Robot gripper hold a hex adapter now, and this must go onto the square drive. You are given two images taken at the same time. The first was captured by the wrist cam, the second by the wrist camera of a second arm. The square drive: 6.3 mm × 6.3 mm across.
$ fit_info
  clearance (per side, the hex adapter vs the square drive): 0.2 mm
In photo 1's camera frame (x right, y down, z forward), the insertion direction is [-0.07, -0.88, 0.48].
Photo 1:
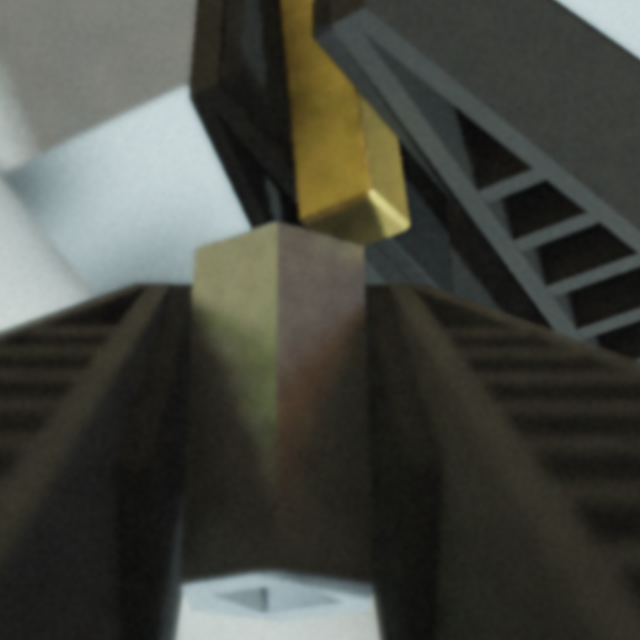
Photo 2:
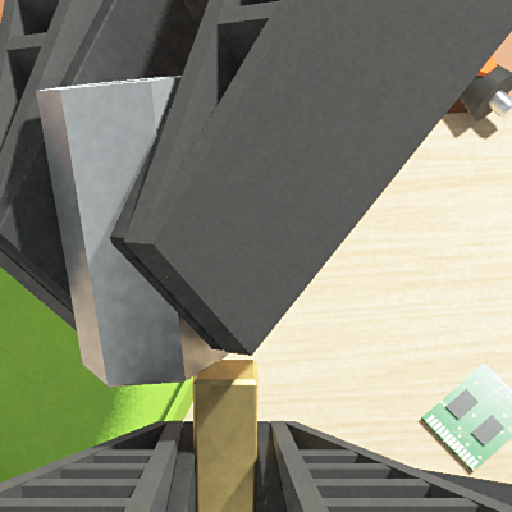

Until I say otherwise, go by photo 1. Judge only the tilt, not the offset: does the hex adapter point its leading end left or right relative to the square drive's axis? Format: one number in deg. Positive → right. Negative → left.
5

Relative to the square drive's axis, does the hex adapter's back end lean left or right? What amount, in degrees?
left, 5 degrees

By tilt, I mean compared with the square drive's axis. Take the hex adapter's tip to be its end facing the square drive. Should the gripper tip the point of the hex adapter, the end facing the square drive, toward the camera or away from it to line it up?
Away from it

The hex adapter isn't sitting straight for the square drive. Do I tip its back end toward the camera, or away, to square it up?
Toward

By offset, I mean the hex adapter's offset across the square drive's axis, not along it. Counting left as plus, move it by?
-6.1 mm

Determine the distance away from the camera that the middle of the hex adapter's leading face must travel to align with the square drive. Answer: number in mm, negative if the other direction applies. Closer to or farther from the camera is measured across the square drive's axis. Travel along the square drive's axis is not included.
-3.4

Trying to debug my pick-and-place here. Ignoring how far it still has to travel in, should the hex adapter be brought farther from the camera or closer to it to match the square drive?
Closer

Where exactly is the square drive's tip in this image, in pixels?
(355, 227)

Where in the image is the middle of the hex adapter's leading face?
(279, 267)

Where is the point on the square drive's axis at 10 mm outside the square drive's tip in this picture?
(369, 345)

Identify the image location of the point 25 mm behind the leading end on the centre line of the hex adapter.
(278, 587)

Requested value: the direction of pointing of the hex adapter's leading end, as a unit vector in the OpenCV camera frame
[0.00, -0.90, 0.44]

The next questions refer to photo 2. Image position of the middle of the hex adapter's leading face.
(155, 362)

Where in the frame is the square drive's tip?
(225, 369)

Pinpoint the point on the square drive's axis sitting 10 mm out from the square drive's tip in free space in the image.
(225, 270)

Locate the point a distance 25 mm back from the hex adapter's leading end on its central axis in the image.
(119, 92)

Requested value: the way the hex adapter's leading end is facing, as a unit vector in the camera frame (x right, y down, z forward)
[0.09, 0.91, 0.41]

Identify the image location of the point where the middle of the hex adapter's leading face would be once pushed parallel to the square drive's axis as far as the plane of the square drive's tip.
(155, 369)

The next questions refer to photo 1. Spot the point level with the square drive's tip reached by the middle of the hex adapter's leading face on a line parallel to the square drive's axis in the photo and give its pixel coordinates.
(279, 258)

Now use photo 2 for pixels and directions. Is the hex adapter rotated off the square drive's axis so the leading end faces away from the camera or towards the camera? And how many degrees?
towards, 1 degree

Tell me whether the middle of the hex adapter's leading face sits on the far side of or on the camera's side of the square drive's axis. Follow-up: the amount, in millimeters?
far side, 0.3 mm

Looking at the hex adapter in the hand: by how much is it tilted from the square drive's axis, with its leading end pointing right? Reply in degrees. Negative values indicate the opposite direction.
5

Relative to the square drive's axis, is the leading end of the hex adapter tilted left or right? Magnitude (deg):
right, 5 degrees
